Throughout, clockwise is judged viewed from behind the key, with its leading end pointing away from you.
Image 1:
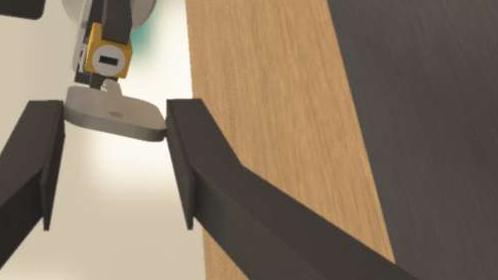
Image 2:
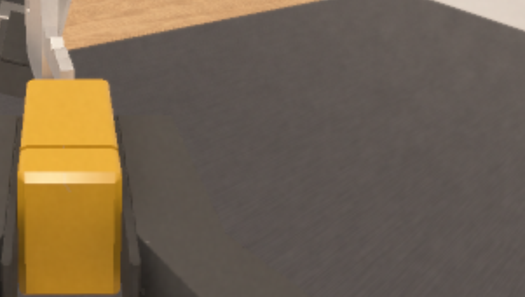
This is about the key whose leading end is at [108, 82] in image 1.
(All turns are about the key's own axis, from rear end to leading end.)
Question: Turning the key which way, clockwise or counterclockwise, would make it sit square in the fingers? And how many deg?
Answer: counterclockwise, 14 deg
